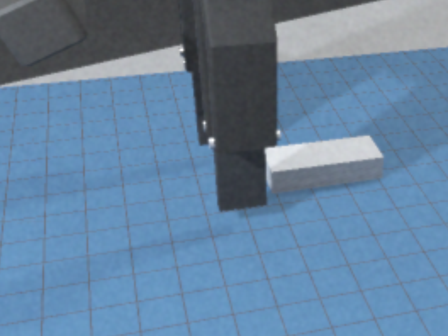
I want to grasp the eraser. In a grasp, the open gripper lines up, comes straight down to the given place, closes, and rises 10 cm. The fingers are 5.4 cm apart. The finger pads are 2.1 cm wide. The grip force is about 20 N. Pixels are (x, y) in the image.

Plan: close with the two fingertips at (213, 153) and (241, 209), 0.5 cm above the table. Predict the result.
The fingers miss it, and close on air.
